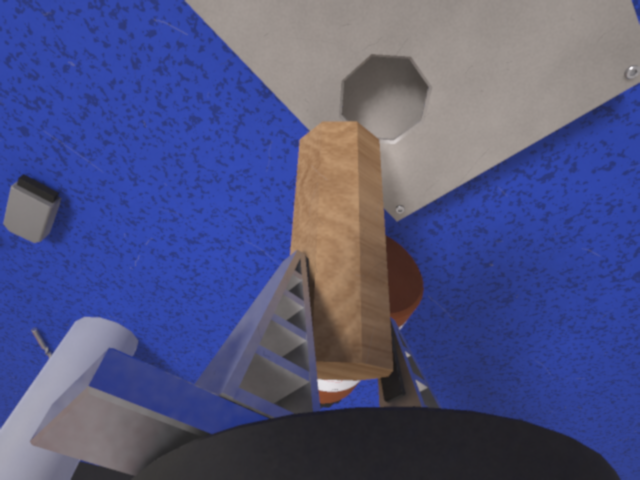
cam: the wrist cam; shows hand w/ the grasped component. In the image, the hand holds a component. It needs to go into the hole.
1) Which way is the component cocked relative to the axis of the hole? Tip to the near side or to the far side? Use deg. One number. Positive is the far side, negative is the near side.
-19
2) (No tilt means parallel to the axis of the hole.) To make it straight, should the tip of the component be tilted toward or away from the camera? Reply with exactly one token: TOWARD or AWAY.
AWAY
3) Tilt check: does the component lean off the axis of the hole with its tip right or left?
Left
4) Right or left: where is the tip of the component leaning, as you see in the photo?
left
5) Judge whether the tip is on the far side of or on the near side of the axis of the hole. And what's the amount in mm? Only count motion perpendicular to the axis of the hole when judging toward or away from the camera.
Far side, 15 mm
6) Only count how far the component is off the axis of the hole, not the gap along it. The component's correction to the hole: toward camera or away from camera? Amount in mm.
Toward camera, 15 mm.
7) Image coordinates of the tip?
[339, 151]
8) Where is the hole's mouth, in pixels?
[383, 102]
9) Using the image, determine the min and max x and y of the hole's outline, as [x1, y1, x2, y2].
[341, 57, 428, 141]
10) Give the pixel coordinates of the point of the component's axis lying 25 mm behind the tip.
[338, 204]
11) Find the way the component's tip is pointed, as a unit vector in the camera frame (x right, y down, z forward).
[0.04, -0.87, 0.48]
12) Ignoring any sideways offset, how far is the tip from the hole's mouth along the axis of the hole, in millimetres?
10 mm
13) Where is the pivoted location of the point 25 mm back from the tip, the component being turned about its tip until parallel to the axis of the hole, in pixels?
[335, 187]
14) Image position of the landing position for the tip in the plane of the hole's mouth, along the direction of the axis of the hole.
[340, 139]
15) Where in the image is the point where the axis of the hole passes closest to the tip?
[384, 113]
